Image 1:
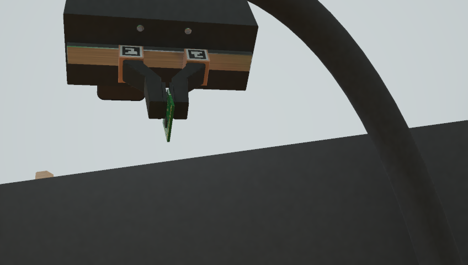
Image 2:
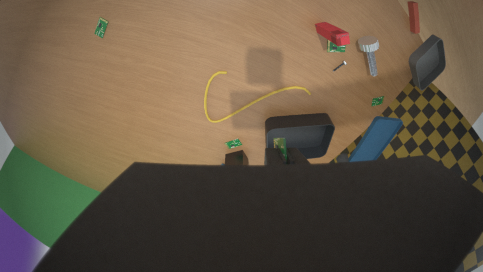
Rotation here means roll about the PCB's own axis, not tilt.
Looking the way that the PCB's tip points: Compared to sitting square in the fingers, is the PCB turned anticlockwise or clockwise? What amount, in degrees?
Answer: anticlockwise, 4°

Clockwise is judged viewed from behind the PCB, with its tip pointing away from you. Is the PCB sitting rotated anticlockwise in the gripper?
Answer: yes

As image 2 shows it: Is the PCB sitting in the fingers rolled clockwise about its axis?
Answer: no
